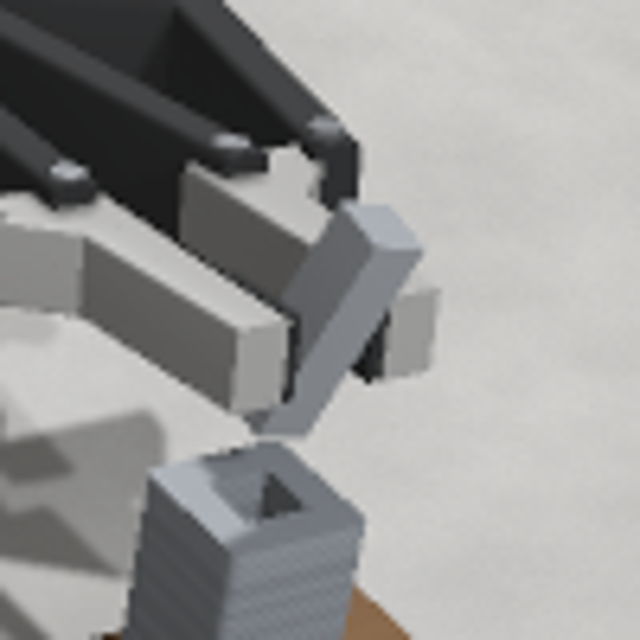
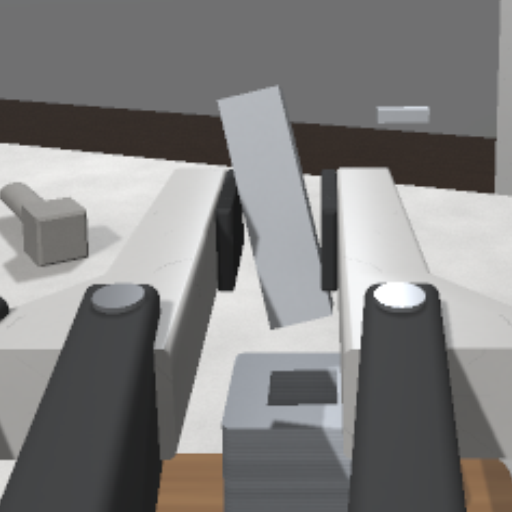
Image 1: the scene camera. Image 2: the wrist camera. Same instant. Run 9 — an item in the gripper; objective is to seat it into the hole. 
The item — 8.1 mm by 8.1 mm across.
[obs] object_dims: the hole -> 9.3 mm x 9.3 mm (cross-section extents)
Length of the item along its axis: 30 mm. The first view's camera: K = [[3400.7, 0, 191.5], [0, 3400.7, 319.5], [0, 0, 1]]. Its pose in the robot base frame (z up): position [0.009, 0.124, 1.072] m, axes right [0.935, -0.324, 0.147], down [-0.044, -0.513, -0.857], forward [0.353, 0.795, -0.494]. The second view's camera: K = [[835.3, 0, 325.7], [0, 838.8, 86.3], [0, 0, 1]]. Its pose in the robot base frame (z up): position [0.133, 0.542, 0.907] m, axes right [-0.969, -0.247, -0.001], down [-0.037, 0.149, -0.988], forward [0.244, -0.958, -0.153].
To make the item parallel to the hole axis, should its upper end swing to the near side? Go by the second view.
Yes
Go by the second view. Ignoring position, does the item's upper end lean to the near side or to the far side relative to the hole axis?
Far side
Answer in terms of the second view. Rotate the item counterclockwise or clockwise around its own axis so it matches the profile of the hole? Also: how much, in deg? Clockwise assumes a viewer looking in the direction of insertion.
0°
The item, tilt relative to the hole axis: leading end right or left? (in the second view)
Right
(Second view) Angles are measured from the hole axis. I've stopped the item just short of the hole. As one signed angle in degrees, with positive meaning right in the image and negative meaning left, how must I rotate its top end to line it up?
13°
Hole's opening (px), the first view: [257, 496]
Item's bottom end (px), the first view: [264, 415]
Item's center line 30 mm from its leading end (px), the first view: [382, 226]
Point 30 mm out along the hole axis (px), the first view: [297, 284]
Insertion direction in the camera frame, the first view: [-0.15, 0.86, 0.49]
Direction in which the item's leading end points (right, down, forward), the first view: [-0.45, 0.75, 0.49]
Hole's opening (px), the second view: [303, 387]
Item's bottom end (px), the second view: [303, 316]
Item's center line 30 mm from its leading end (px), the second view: [251, 95]
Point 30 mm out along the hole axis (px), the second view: [302, 171]
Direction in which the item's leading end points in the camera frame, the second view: [0.23, 0.97, -0.07]
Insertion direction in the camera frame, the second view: [0.00, 0.99, 0.15]
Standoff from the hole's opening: 10.8 mm
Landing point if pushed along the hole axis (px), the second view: [303, 392]
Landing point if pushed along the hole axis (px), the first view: [250, 490]
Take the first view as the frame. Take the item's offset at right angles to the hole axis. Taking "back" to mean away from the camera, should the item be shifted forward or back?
forward
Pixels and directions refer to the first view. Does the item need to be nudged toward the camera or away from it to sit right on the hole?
Toward it
